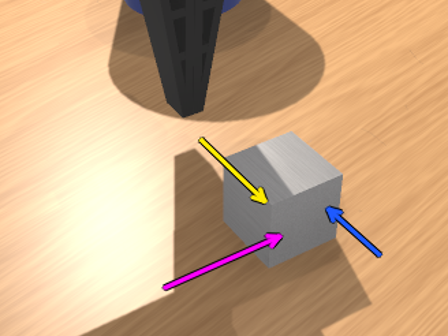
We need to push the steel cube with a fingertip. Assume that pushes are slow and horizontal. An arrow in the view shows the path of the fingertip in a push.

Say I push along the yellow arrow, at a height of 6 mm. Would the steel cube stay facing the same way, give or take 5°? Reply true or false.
true
